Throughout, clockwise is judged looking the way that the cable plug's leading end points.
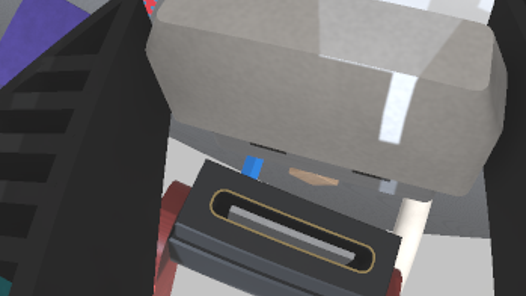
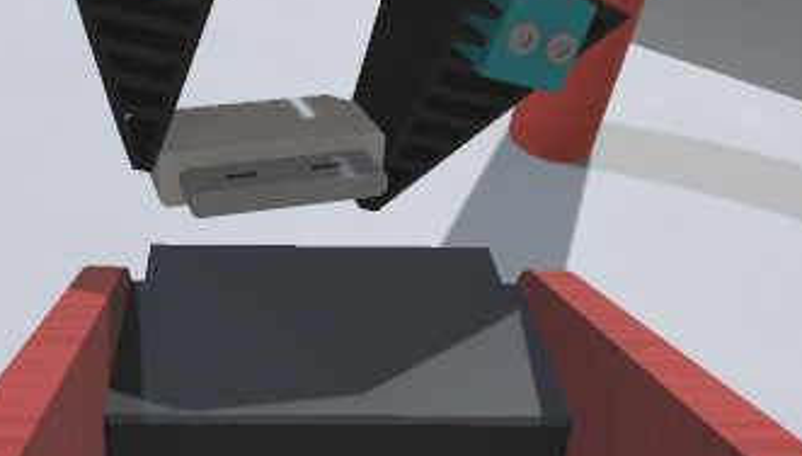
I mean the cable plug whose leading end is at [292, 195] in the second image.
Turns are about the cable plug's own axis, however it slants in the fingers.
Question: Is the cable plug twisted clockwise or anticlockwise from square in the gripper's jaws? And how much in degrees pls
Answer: 17.6 degrees clockwise

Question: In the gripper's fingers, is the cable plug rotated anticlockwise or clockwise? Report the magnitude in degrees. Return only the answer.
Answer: 17.6 degrees clockwise
